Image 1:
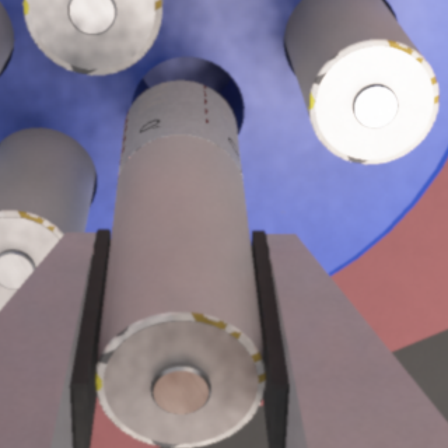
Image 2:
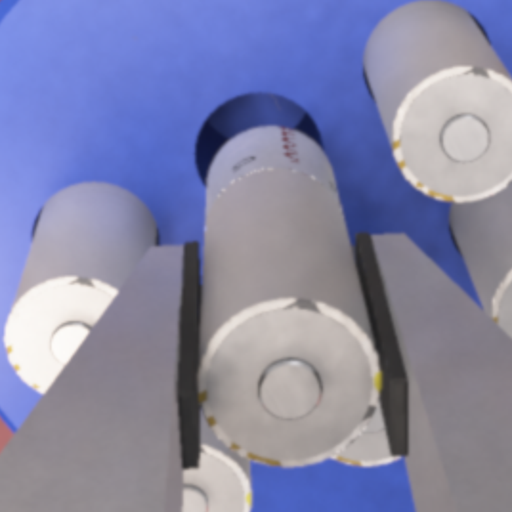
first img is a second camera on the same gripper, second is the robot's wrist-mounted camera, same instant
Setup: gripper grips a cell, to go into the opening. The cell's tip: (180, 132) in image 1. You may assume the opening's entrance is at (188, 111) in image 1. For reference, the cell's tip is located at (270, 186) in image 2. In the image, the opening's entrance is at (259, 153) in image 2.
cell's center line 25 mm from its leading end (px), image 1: (180, 206)
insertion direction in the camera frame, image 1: [-0.04, -0.43, 0.90]
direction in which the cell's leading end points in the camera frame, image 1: [-0.04, -0.49, 0.87]
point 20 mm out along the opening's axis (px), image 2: (263, 203)
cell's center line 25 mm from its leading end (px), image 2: (276, 246)
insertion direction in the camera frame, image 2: [-0.06, -0.33, 0.94]
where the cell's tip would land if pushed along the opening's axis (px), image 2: (268, 157)
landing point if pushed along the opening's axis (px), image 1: (180, 107)
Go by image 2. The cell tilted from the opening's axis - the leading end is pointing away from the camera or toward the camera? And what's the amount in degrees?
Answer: 4° away
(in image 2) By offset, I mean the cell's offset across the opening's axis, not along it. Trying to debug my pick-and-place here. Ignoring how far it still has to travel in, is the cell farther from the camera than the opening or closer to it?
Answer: Farther
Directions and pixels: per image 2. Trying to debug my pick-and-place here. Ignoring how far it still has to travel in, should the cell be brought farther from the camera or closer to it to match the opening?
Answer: Closer
